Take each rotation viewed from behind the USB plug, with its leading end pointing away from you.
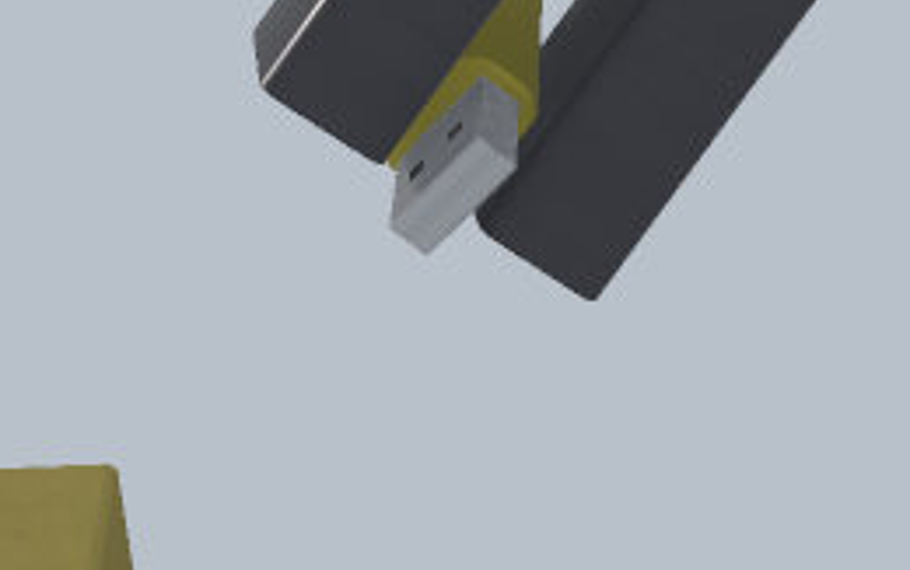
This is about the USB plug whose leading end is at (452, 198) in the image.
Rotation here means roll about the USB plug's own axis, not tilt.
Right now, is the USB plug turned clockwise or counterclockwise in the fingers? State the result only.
Counterclockwise

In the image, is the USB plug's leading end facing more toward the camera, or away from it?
Toward

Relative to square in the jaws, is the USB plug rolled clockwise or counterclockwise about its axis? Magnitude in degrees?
Counterclockwise, 5 degrees
